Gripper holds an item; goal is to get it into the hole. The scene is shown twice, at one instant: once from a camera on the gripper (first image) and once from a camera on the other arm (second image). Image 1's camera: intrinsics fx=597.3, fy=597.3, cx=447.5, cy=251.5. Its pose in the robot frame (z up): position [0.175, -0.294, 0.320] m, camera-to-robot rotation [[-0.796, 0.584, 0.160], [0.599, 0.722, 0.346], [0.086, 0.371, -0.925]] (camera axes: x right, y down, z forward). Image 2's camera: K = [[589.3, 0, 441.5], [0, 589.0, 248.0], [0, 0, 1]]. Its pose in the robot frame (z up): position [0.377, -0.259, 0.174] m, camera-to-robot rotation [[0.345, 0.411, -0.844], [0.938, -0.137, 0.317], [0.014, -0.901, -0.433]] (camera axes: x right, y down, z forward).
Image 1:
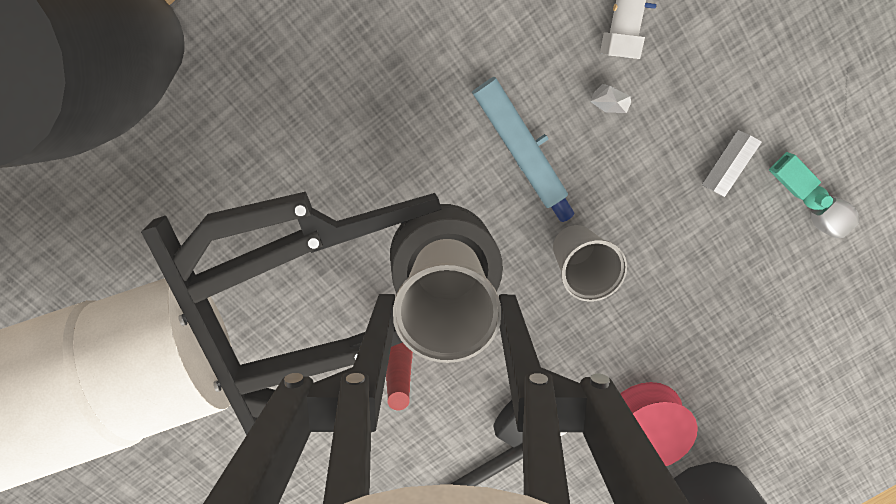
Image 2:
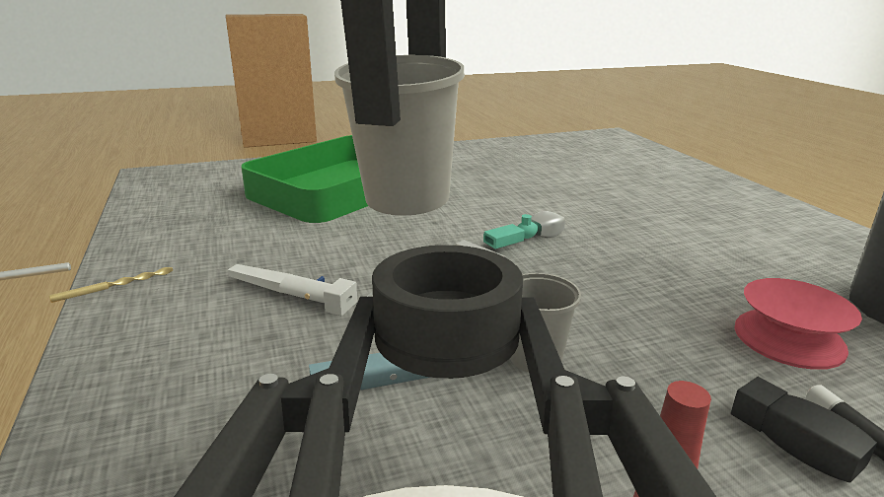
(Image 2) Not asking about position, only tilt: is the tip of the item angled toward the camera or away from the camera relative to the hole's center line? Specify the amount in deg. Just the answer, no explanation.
away, 7°
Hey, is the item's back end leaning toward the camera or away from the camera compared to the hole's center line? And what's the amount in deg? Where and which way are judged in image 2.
toward, 7°
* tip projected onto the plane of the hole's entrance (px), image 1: (439, 247)
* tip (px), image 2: (407, 196)
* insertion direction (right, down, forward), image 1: [-0.13, -0.35, 0.93]
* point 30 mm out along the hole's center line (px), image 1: (457, 302)
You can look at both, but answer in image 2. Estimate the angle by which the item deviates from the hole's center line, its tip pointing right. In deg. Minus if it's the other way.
2
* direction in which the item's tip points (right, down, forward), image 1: [0.00, -0.36, 0.93]
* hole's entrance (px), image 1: (448, 272)
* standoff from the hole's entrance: 25.9 mm
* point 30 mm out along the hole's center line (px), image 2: (448, 183)
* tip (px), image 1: (447, 270)
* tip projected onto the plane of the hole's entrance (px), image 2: (409, 273)
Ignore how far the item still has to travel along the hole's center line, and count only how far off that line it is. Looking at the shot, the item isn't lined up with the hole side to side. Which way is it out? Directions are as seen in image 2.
Left
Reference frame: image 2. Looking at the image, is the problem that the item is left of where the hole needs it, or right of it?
It's left of it.
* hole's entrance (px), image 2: (447, 273)
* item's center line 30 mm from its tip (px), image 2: (401, 98)
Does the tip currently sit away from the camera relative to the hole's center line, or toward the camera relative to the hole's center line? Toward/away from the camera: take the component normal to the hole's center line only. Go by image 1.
toward
